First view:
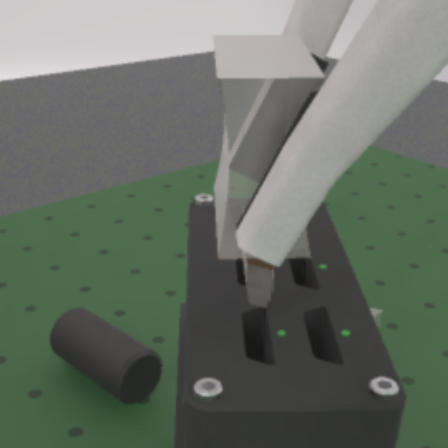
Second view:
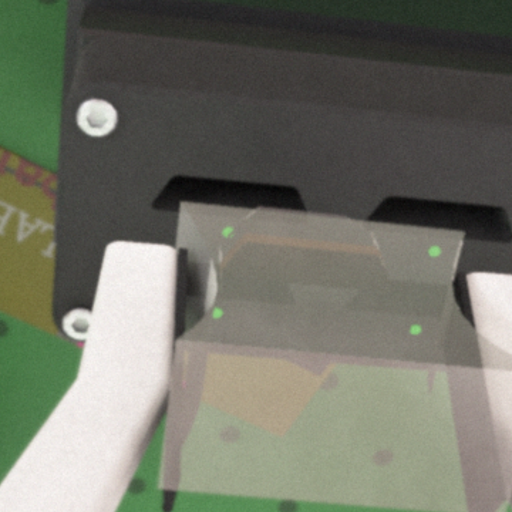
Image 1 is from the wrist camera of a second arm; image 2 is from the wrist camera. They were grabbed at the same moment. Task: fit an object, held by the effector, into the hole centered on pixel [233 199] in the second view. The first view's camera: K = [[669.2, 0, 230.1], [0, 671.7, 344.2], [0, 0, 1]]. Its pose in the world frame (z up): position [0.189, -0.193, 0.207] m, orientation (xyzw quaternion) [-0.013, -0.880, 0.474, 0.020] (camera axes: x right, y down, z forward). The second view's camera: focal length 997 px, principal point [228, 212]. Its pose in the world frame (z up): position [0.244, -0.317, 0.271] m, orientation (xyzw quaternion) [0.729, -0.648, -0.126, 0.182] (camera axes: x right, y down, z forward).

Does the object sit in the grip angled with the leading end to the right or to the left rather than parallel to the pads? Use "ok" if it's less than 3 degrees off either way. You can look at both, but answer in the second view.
ok
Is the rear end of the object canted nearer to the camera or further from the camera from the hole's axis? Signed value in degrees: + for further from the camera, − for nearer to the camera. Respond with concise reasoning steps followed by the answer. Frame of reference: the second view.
Leading end at [300, 223]
50 mm back along its center line: [340, 397]
If it were straight, that would be at [349, 405]
The difference has a component of 8.9 px nearer to the camera
At about 6.76 px/mm, that's 8.9 / 6.76 = 1.3 mm
Its rear end leans asin(1.3 / 50) = 1° that way, so its leading end points further from the camera
So: -1
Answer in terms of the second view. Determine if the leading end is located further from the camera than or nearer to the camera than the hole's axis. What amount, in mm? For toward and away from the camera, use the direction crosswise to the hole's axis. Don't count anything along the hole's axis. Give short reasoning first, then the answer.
The second view: leading end at [300, 223], hole at [233, 199]
The first view: leading end at [255, 288], hole at [257, 334]
Let g be the gap along the axis, d the offset away from the second view's camera, and s the offset to the right in the second view
s ≈ 10.3 mm
In the second view it looks 5.5 mm out along the axis: 0.42 g + 0.91 d - 0.07 s = 5.5
In the first view it looks 11.8 mm out along the axis: 0.84 g + 0.22 d + 0.49 s = 11.8
Solving: g = 7.1 mm, d = 3.6 mm
So: 3.6 mm further
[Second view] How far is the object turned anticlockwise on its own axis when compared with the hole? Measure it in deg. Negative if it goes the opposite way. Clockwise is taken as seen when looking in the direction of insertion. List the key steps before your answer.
Across its leading end, its midline runs from [245, 217] to [354, 229]
Matched to the hole, that would run from [245, 217] to [354, 229]
So it's rolled about 0°
So: 0
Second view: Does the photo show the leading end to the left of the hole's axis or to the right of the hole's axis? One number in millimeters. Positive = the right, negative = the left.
10.3
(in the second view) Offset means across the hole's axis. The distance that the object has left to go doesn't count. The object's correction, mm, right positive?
-10.3 mm
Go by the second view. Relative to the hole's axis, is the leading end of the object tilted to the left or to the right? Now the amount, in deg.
1 degree right
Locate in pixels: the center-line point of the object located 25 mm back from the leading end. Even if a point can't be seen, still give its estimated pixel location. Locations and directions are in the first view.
[258, 197]
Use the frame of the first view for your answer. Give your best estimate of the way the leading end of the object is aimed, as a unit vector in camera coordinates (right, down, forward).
[-0.01, 0.82, 0.57]
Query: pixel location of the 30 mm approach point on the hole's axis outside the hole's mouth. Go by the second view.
[245, 285]
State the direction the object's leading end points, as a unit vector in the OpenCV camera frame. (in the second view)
[-0.03, -0.41, 0.91]
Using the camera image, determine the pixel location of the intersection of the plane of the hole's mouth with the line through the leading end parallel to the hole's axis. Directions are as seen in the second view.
[295, 205]
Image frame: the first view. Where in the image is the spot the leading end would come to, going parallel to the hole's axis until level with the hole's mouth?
[254, 312]
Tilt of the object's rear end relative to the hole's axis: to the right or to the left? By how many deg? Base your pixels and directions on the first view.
1 degree left
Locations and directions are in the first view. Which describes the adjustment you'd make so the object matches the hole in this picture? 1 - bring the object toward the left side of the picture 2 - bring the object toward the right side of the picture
2
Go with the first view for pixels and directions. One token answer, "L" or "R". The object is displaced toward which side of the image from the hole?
L
